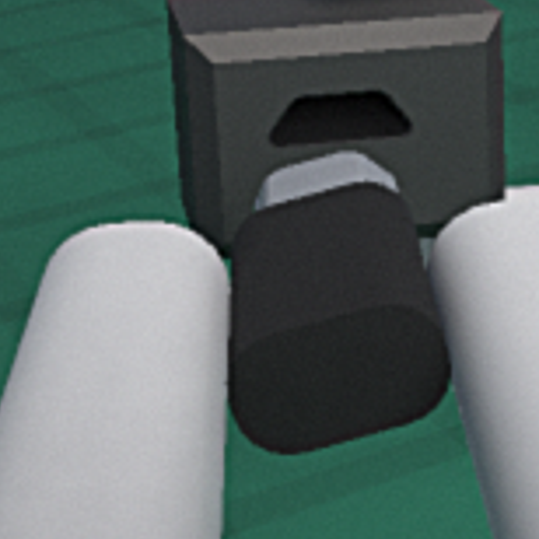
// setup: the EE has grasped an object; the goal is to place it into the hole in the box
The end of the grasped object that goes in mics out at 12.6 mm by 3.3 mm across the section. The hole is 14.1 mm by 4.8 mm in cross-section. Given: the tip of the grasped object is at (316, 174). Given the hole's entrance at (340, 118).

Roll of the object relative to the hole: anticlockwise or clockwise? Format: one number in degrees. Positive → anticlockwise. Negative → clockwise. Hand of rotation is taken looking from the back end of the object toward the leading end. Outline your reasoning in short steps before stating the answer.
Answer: Across its leading end, its midline runs from (263, 188) to (369, 159)
Matched to the hole, that would run from (261, 177) to (371, 171)
So it's rolled about 13° anticlockwise
Answer: 13
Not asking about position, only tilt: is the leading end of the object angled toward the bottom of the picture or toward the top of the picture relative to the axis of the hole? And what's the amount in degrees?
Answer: 1° up
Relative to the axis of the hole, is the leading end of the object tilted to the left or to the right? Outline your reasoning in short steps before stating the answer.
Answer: Leading end at (316, 174)
30 mm back along its center line: (331, 305)
If it were straight, that would be at (387, 293)
The difference has a component of 55.8 px to the left
At about 14.39 px/mm, that's 55.8 / 14.39 = 3.9 mm
Its back end leans asin(3.9 / 30) = 7° that way, so its leading end points to the right
Answer: Right
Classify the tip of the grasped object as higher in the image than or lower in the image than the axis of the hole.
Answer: Higher
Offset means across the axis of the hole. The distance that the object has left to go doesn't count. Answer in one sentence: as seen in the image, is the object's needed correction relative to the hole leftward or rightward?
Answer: Its needed correction is rightward.
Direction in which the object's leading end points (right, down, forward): [-0.09, -0.29, 0.95]
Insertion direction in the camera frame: [-0.22, -0.26, 0.94]
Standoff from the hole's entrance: 23.1 mm
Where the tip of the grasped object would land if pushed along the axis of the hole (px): (278, 109)
